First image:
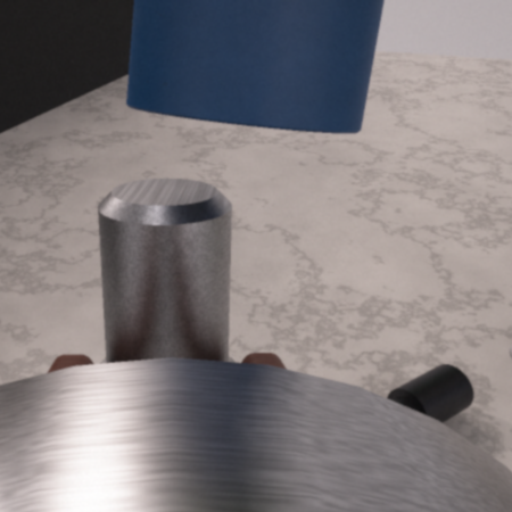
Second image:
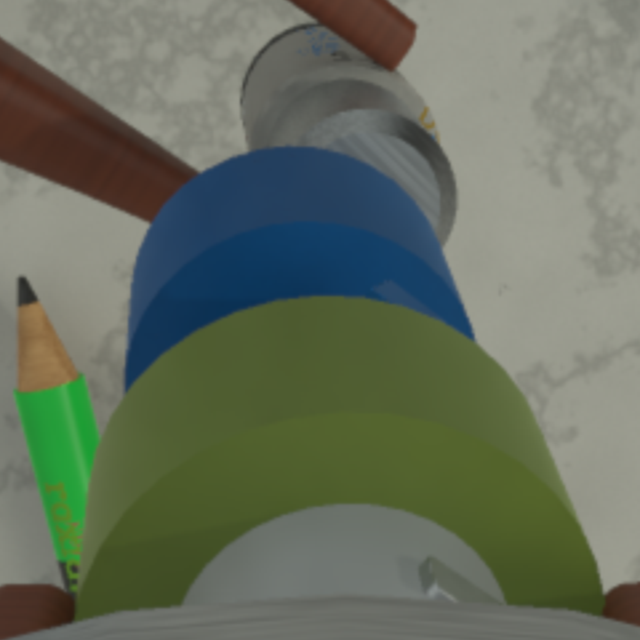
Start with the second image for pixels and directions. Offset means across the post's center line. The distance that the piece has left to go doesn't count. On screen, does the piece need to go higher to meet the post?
Yes
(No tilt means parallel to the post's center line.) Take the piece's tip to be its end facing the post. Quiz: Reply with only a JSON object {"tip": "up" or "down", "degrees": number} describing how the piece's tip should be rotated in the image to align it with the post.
{"tip": "down", "degrees": 8}
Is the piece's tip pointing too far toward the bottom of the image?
No
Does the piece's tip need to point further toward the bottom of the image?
Yes
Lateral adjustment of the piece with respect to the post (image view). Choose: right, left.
Right
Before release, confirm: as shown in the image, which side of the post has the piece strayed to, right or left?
Left
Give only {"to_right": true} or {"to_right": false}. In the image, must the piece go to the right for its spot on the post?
{"to_right": true}
